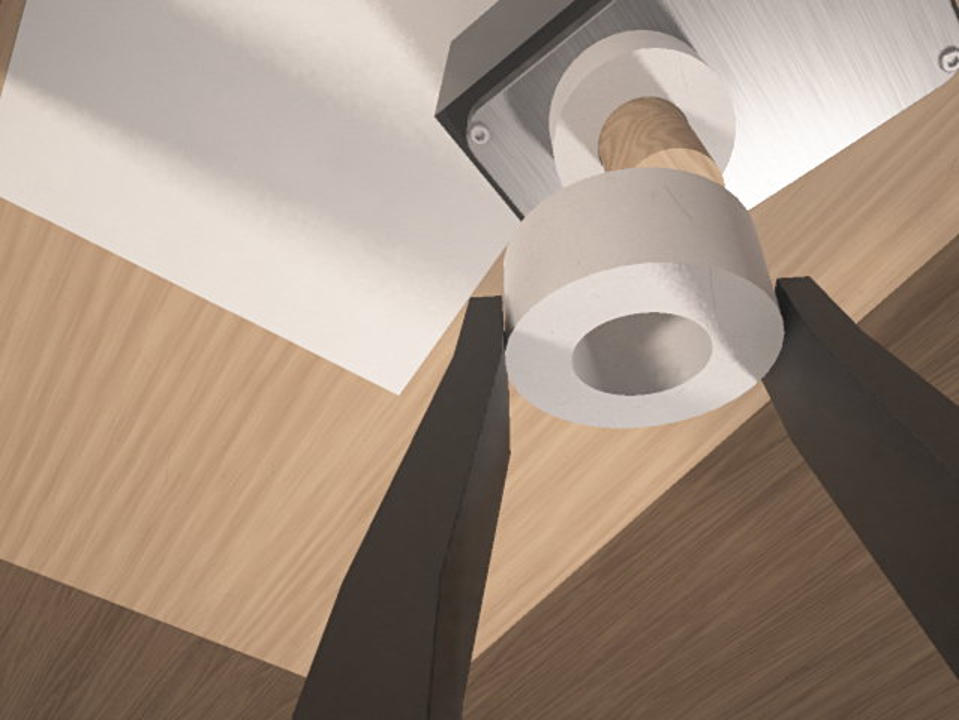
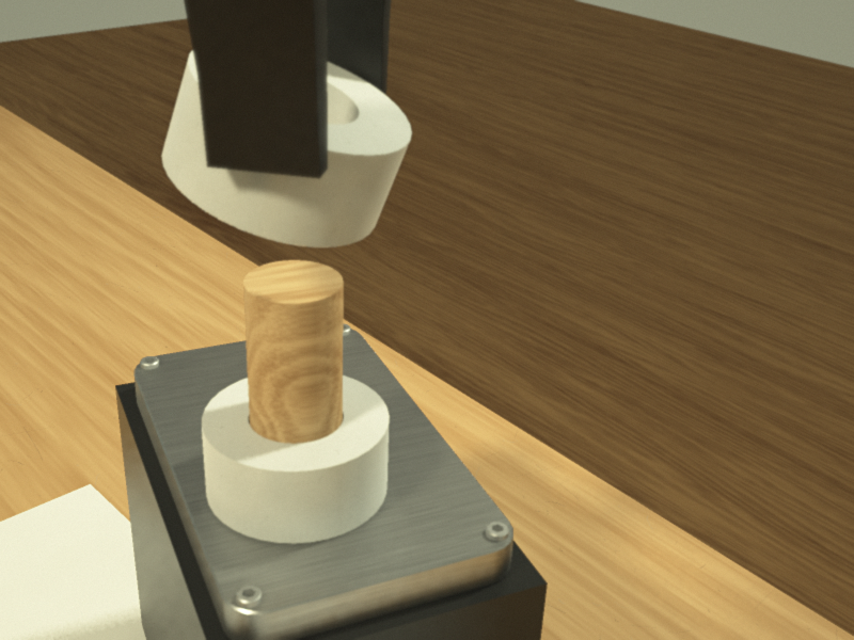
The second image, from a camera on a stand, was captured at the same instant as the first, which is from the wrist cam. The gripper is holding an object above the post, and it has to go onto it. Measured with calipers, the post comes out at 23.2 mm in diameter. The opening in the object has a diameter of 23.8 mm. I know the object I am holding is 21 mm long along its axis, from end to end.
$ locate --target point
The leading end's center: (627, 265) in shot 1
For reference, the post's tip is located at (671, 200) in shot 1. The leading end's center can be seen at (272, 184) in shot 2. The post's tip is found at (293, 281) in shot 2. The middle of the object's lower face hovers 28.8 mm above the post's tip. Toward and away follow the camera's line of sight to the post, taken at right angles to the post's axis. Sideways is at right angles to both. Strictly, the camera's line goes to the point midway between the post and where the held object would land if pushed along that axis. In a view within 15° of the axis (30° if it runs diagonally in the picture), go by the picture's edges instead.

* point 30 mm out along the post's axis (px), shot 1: (702, 263)
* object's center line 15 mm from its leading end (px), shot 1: (636, 327)
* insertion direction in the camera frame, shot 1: [0.01, -0.57, 0.82]
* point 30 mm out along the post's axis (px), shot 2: (290, 158)
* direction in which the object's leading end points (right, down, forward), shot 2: [-0.36, 0.79, 0.50]
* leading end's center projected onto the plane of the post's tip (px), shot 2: (275, 306)
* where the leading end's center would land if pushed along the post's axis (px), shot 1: (609, 204)
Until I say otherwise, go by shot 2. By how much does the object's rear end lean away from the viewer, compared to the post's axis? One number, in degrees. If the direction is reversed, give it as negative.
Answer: -7
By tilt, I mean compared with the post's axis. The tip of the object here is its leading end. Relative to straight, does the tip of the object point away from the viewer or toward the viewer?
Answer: away
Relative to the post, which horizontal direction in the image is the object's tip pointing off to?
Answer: Left
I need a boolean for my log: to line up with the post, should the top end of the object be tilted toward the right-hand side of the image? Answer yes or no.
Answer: no
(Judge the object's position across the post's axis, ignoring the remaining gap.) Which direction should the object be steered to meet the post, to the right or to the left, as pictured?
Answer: It should be steered to the right.
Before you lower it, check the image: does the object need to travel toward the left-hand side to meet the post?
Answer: No
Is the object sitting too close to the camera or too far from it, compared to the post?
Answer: Too close
